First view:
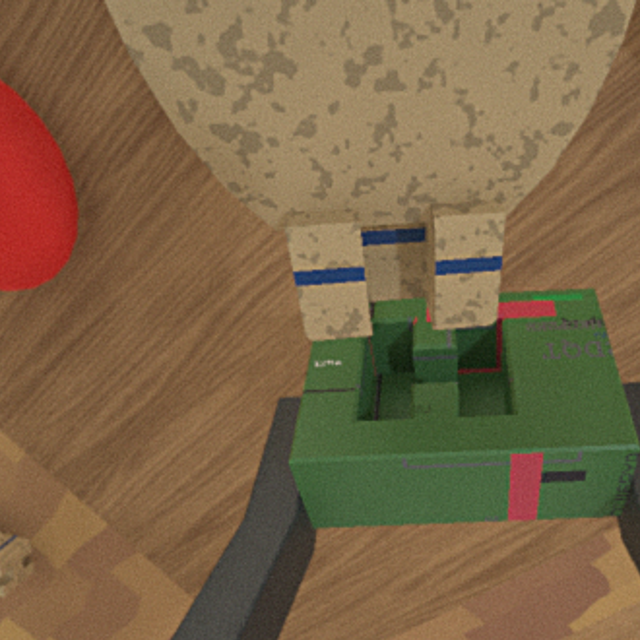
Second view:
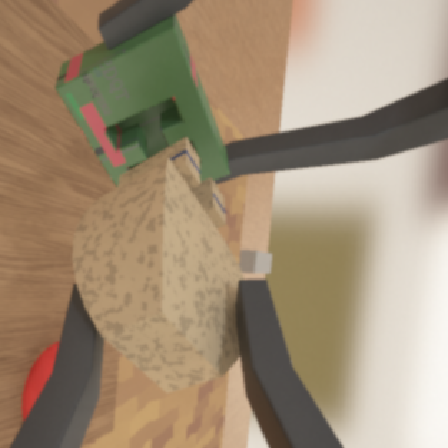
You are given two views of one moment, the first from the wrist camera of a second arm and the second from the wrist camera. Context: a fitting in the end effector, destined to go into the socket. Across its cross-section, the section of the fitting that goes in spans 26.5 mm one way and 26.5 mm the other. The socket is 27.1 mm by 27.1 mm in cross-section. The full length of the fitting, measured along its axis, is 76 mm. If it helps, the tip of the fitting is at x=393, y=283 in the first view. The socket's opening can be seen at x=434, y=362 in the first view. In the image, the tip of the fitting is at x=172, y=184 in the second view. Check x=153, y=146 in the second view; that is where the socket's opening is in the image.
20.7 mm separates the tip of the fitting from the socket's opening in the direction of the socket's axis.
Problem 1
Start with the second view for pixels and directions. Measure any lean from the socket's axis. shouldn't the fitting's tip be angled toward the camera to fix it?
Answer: yes
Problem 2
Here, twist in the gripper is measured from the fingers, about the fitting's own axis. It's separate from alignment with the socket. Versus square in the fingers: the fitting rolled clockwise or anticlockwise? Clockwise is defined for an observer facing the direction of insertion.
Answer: anticlockwise
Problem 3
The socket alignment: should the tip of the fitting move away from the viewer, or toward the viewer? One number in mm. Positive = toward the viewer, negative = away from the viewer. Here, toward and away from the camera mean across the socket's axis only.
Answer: 2.5
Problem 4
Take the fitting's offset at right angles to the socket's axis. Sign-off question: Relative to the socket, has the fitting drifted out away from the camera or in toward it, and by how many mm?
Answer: Out away from the camera, 2.5 mm
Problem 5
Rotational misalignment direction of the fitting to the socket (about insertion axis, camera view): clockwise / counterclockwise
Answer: counterclockwise
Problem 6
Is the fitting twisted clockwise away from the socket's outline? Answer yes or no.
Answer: No
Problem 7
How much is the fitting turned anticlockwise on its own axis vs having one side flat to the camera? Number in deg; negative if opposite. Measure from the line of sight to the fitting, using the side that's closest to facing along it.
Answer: 34
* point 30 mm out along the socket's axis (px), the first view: x=421, y=207
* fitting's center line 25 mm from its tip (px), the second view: x=170, y=228
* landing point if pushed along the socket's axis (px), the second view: x=171, y=152
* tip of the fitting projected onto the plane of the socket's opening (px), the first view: x=406, y=383
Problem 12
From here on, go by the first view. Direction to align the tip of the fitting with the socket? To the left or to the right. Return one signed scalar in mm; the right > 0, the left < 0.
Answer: 5.4
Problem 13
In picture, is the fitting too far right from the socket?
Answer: No
